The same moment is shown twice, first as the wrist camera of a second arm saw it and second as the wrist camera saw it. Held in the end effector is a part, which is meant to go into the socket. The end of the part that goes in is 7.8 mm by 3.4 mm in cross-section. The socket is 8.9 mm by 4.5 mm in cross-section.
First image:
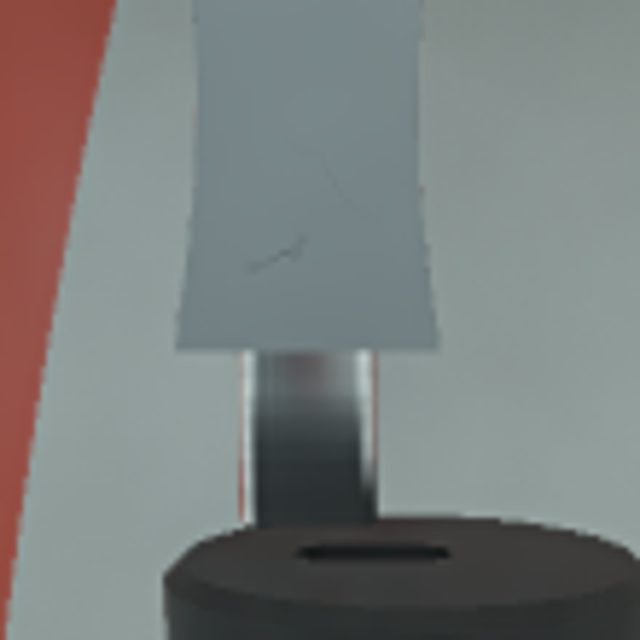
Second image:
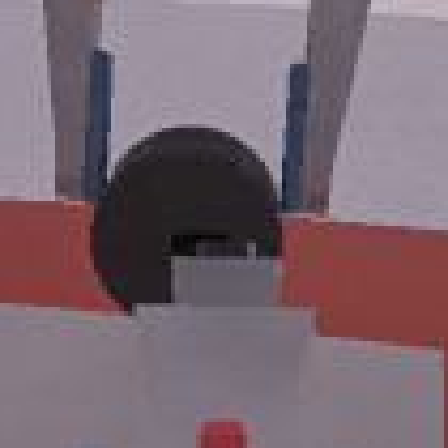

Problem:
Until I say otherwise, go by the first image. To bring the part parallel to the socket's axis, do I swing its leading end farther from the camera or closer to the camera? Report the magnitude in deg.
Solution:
0°
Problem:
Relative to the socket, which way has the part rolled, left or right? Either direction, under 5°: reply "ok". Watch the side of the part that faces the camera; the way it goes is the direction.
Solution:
ok
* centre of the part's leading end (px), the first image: (309, 522)
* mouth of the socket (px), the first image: (373, 552)
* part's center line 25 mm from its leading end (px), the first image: (307, 78)
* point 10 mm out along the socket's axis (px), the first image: (373, 376)
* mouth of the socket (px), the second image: (200, 247)
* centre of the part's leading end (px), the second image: (226, 251)
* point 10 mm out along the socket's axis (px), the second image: (198, 270)
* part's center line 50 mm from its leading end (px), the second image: (222, 421)
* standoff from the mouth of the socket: 1.8 mm
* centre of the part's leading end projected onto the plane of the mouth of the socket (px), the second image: (226, 247)
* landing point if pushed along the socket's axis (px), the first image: (309, 552)
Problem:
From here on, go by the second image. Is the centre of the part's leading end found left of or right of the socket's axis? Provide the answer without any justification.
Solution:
right
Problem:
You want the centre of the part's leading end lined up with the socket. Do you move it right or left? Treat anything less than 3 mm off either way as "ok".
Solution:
left
